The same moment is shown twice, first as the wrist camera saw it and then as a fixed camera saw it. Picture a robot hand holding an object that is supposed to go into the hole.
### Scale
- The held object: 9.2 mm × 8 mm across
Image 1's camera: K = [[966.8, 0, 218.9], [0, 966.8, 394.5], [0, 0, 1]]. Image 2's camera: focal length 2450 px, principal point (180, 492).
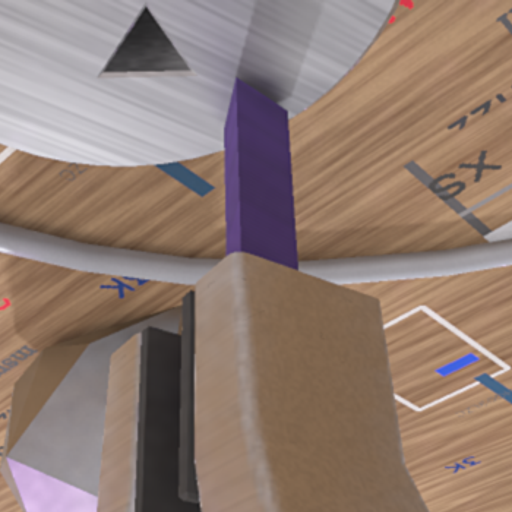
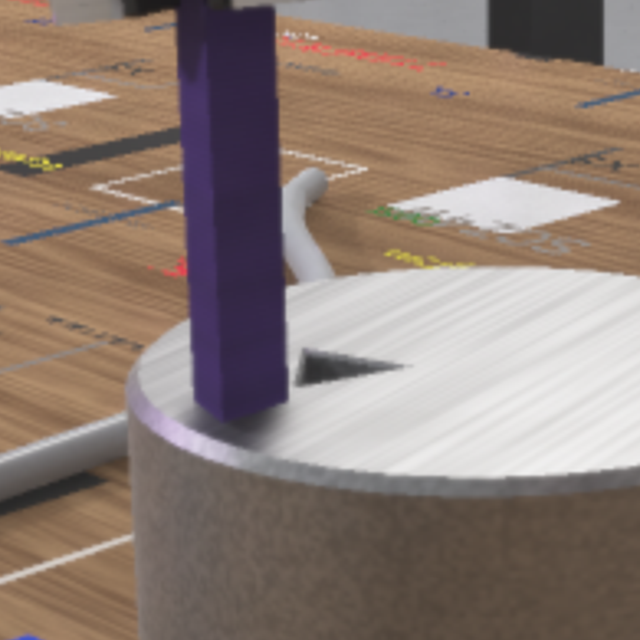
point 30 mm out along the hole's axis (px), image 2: (329, 61)
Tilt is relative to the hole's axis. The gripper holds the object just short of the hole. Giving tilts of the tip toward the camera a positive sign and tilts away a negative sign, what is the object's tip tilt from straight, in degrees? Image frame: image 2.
+4°
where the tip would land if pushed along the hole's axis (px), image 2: (235, 412)
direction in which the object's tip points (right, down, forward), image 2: [0.05, 0.96, 0.28]
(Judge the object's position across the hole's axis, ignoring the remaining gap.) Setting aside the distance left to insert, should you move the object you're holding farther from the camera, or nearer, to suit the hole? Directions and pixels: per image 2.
Farther
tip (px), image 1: (249, 106)
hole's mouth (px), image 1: (147, 53)
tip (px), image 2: (235, 408)
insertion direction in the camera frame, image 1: [-0.09, -0.86, 0.51]
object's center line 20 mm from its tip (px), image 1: (253, 221)
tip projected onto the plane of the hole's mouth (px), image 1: (248, 104)
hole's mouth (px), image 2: (336, 367)
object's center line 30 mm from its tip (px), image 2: (221, 84)
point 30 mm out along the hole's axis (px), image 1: (160, 238)
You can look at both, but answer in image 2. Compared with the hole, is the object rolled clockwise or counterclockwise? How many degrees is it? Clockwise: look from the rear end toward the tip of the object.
counterclockwise, 23°
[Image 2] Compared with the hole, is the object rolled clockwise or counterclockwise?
counterclockwise
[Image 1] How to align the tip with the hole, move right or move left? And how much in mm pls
left, 12.4 mm
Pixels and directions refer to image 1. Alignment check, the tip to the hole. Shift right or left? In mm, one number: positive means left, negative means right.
12.4
